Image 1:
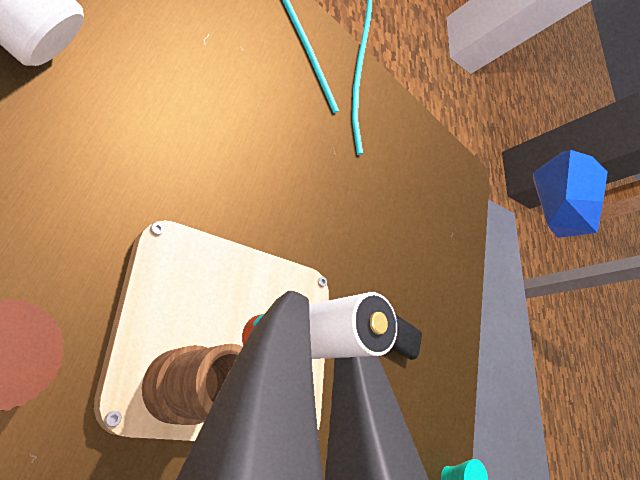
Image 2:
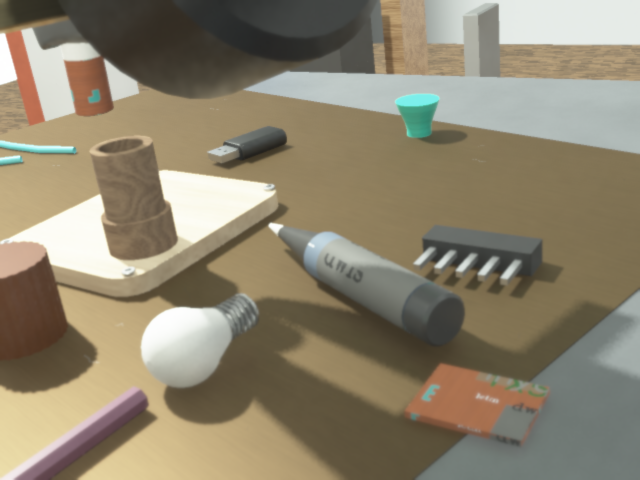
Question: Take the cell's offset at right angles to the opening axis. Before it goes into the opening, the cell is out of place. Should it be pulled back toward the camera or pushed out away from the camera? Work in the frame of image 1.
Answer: Pulled back
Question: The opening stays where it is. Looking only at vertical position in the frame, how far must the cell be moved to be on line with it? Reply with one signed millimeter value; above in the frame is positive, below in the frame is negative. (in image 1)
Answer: -11.8 mm
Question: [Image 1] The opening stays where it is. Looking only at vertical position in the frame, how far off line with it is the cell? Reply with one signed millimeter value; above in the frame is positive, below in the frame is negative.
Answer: +11.8 mm
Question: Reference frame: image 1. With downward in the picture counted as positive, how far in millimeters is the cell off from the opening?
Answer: -11.8 mm
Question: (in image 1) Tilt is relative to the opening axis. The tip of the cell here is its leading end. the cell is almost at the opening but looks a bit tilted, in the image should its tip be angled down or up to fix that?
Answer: its tip should be angled down.
